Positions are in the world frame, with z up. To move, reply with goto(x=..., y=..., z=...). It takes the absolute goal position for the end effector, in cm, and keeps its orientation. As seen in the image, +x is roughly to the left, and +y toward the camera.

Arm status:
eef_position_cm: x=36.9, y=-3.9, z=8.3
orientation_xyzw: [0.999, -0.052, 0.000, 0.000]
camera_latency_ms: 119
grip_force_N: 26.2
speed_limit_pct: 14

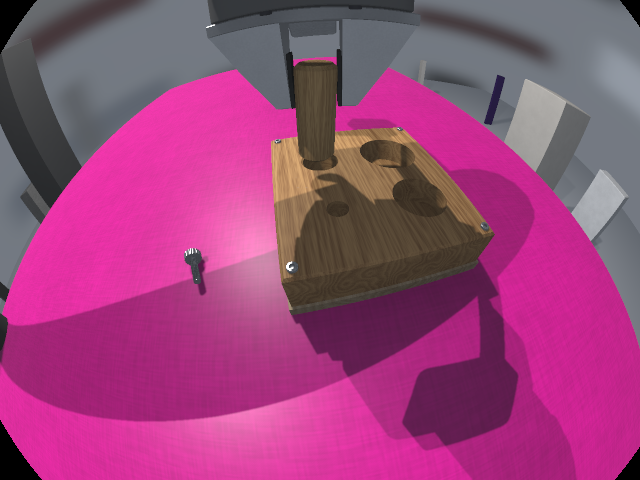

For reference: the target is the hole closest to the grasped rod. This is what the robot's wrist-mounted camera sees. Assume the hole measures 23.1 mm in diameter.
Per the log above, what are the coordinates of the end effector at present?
x=36.9, y=-3.9, z=8.3
